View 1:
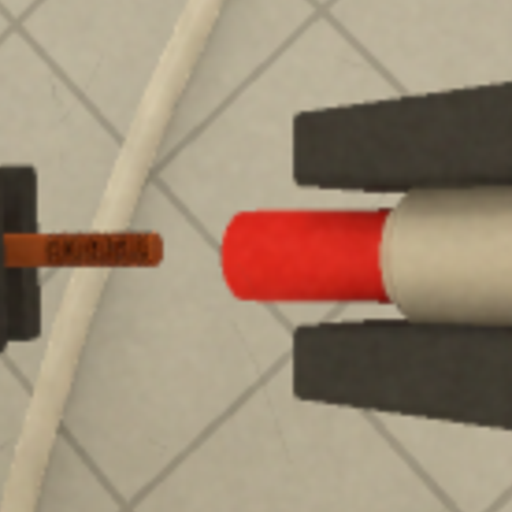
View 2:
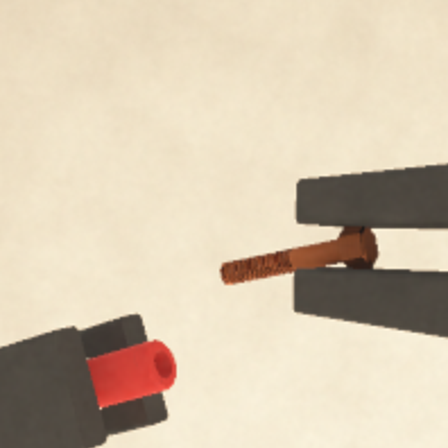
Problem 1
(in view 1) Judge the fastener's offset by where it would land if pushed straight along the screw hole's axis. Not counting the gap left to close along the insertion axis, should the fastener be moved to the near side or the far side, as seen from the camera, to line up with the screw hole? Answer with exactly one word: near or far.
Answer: near
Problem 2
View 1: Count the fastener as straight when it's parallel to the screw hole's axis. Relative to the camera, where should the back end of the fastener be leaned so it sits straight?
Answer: Away from the camera
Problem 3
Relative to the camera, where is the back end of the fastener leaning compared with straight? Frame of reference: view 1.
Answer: Toward the camera
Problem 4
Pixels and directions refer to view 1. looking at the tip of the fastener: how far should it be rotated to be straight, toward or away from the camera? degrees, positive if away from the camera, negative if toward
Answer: -6°
